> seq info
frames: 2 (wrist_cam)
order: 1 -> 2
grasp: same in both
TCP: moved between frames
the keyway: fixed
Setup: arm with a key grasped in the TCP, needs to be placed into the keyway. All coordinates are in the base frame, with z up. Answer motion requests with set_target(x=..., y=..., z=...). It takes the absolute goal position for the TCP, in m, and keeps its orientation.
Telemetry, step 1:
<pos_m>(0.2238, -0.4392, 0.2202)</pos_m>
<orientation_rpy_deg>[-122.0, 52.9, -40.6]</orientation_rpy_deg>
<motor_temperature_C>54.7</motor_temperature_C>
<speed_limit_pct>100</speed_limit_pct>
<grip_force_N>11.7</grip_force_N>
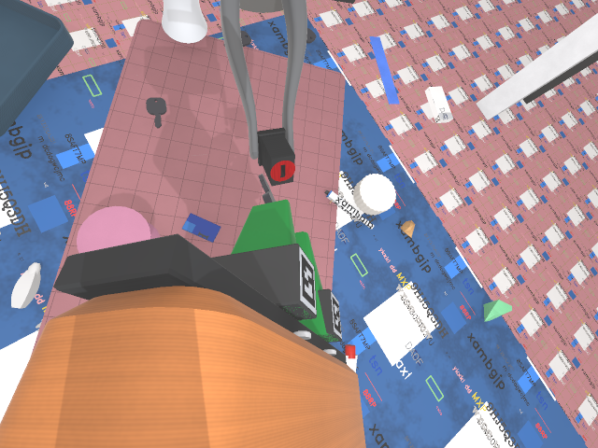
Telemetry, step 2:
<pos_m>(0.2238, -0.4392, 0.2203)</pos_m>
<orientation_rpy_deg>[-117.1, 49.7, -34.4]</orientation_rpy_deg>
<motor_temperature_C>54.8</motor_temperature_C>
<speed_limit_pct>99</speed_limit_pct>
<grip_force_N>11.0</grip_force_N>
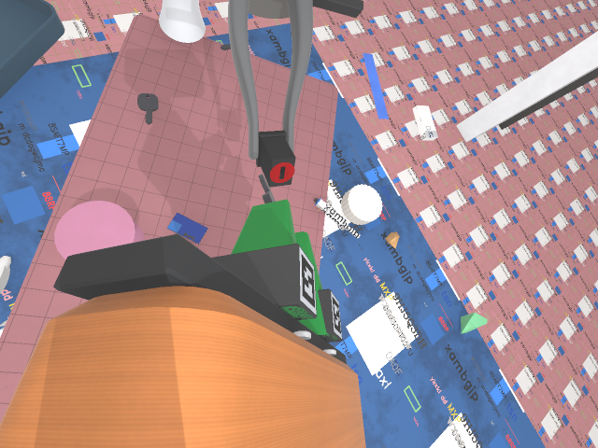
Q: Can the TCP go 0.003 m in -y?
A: set_target(x=0.2238, y=-0.4422, z=0.2203)
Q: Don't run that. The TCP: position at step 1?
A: (0.2238, -0.4392, 0.2202)
